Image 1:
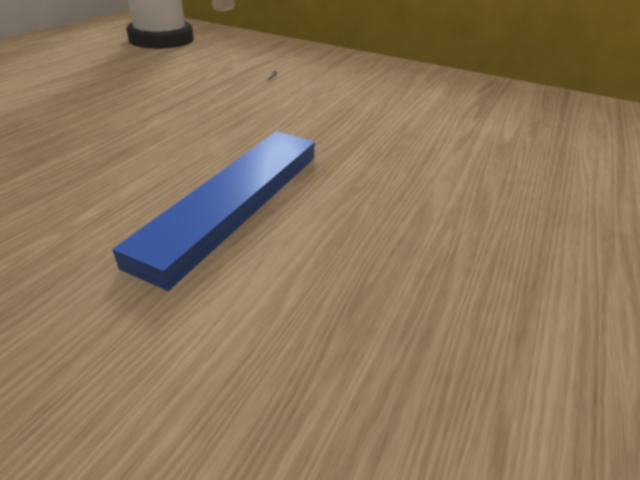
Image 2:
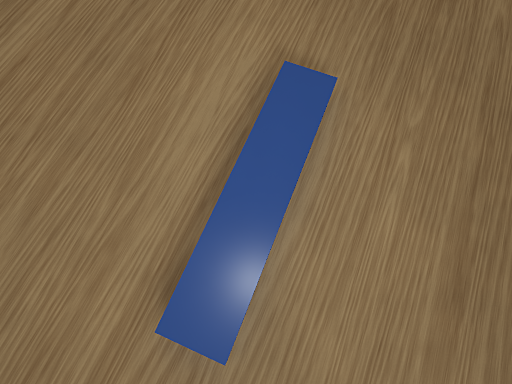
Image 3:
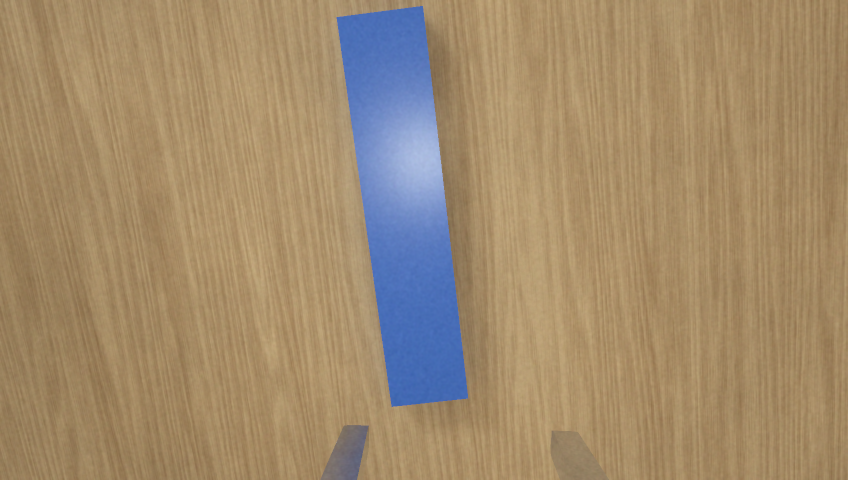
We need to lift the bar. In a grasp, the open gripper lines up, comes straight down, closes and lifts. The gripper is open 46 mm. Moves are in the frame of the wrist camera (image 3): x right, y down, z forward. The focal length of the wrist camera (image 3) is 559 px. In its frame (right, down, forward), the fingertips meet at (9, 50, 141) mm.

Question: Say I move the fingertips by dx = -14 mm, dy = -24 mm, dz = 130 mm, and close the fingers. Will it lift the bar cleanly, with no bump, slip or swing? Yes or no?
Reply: Yes

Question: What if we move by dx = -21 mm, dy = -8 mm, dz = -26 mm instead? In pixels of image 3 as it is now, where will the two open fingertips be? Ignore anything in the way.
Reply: (253, 442) and (476, 448)

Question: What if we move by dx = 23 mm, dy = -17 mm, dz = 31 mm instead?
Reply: (454, 345) and (604, 349)
